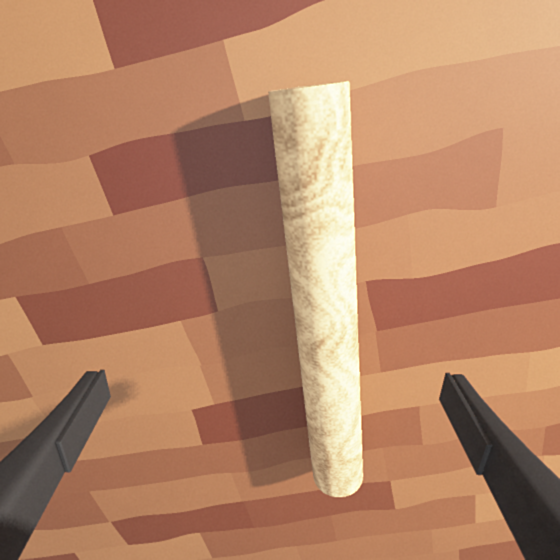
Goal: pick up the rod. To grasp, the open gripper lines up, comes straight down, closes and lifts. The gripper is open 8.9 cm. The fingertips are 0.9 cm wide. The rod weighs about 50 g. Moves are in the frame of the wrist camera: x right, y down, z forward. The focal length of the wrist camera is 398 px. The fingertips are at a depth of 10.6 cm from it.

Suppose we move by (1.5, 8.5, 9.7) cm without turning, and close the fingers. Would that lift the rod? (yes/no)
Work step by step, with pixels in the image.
Open fingertips: (218, 500) and (393, 501)
Their height above the table: 1.6 cm
Way in: clear.
Between the pads: nothing. They close 1.0 cm to the side of it.
Answer: no
